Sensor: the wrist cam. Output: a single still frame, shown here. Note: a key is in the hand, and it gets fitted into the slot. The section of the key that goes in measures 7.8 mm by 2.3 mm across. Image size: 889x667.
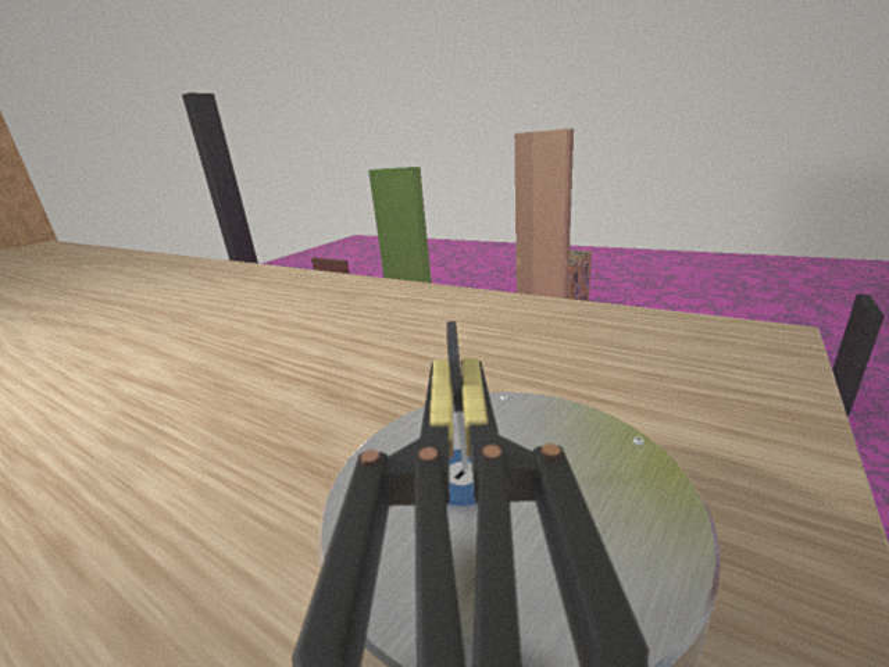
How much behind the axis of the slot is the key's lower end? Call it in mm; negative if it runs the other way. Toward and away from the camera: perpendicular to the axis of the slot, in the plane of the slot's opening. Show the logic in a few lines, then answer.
Leading end at [466, 469], slot at [461, 473]
Gap along the axis ≈ 6.5 mm
Pushed straight in, it lands at [467, 482]
Its miss has a component of 9.2 px toward the viewer
Scale that way ≈ 1.72 px/mm
Offset = 9.2 / 1.72 = 5.3 mm
Answer: -5.3

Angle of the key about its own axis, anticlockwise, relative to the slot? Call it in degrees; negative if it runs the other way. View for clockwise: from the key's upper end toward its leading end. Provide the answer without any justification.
38

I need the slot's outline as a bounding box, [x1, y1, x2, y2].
[453, 466, 470, 480]

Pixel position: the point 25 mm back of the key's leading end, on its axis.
[460, 417]

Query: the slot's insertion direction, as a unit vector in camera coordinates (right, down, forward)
[0.08, 0.91, 0.40]

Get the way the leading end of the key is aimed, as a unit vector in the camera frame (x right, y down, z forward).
[0.10, 0.92, 0.39]
